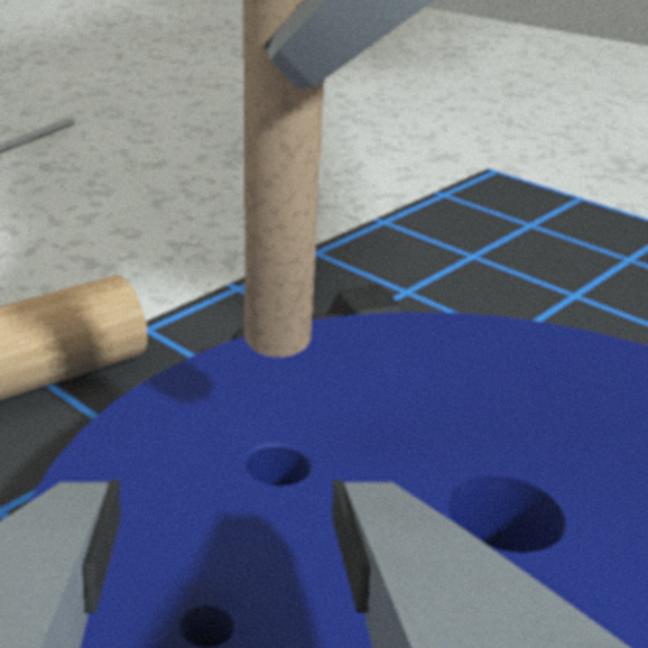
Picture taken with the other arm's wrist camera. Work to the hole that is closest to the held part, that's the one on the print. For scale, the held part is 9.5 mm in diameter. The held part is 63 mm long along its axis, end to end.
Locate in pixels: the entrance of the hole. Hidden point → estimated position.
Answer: (278, 463)
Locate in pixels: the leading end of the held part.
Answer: (277, 335)
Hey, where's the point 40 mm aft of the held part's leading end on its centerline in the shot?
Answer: (284, 69)
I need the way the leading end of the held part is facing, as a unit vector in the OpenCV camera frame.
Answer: [0.02, 0.74, 0.68]
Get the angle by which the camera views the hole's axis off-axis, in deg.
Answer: 51.4°
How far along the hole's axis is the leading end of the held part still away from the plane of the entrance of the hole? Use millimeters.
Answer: 21.9 mm
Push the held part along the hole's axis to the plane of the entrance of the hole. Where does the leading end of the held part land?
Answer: (270, 454)
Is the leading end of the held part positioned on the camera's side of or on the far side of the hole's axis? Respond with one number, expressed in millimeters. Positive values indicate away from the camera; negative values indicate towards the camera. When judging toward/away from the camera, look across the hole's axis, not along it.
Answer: 2.1
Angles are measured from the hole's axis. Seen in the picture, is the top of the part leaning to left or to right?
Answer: left
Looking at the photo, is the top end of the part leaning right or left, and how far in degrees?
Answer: Left, 1.5°
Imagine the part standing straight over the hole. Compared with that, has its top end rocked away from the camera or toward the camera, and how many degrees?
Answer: Toward the camera, 8.7 degrees.
